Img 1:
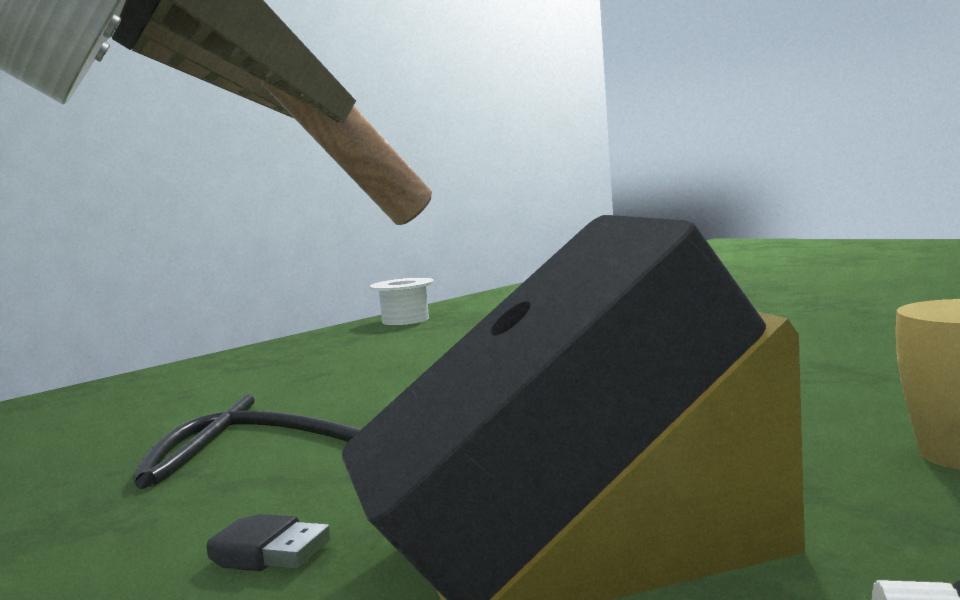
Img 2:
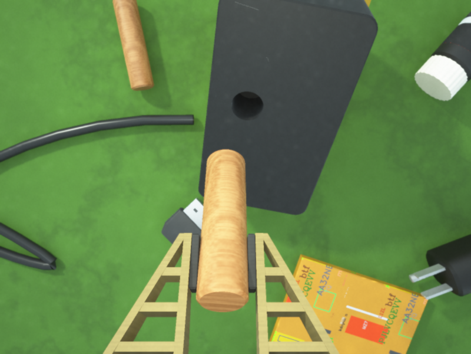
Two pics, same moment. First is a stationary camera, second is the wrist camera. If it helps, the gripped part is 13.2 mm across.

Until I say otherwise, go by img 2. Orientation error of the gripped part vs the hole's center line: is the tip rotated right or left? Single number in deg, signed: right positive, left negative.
-7
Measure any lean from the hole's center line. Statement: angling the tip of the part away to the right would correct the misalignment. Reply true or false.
true
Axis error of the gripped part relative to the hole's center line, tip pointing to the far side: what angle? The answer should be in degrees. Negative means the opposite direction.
-4
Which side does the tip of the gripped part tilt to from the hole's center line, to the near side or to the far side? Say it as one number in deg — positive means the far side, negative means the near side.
-4
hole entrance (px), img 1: [510, 318]
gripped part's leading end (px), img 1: [415, 209]
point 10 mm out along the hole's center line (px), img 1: [488, 291]
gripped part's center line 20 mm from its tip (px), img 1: [364, 154]
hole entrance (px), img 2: [247, 106]
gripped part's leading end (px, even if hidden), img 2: [226, 162]
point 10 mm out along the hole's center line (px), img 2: [245, 118]
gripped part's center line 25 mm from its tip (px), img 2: [224, 219]
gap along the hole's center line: 39.6 mm
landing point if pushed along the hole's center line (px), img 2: [238, 105]
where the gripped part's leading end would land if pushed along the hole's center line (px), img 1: [505, 317]
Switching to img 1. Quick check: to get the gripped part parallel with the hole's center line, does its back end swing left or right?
right
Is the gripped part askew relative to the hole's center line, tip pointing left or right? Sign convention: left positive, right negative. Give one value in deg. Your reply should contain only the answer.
-3
